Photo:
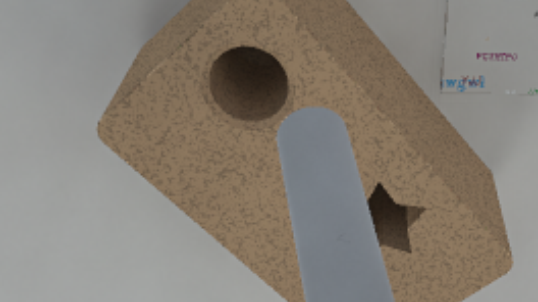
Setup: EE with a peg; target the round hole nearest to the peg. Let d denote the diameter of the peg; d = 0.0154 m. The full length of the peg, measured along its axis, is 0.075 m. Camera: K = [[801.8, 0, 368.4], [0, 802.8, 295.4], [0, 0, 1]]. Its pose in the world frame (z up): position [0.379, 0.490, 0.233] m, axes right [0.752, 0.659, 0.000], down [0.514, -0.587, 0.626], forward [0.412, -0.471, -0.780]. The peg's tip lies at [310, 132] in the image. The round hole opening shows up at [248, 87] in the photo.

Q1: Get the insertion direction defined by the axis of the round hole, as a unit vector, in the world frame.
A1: [0.00, 0.00, -1.00]
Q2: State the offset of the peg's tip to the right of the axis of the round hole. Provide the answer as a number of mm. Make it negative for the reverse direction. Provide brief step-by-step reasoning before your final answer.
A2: Tip at [310, 132], round hole at [248, 87]
Gap along the axis ≈ 26.6 mm
Pushed straight in, it lands at [317, 81]
Its miss has a component of 66.4 px right
Scale that way ≈ 4.14 px/mm
Offset = 66.4 / 4.14 = 16.0 mm
Answer: +16.0
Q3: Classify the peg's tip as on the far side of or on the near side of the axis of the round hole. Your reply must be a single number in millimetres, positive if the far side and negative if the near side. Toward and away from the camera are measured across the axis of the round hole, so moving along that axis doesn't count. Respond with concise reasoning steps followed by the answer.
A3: Tip at [310, 132], round hole at [248, 87]
Gap along the axis ≈ 26.6 mm
Pushed straight in, it lands at [317, 81]
Its miss has a component of 22.6 px to the near side
Scale that way ≈ 3.82 px/mm
Offset = 22.6 / 3.82 = 5.9 mm
Answer: -5.9
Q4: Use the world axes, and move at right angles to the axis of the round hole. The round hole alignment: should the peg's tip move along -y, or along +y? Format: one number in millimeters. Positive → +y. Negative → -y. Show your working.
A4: Move right ≈ -16.0 mm, along [0.89, 0.45, 0.00]
Move to the far side ≈ 5.9 mm, along [0.45, -0.89, 0.00]
y: -16.0 × 0.45 + 5.9 × -0.89 = -12.5 mm
Answer: -12.5
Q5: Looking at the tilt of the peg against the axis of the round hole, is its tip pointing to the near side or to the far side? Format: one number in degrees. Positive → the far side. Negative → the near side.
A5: -7
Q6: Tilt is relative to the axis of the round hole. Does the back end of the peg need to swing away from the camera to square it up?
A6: No
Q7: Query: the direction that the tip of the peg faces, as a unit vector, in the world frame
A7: [-0.25, 0.00, -0.97]
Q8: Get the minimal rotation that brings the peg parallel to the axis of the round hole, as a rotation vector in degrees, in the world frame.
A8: [0, -14, 0]
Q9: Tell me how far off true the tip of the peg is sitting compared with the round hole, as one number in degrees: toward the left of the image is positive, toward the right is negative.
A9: 13°
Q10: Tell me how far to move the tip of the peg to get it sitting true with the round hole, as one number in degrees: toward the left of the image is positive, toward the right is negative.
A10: -13°
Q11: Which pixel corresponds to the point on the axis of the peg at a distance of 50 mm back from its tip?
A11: [349, 301]
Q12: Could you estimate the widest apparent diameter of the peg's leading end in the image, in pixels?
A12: 55 px
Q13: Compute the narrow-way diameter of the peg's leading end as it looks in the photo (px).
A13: 45 px
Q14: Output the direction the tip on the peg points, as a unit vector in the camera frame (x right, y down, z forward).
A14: [-0.18, -0.73, 0.66]
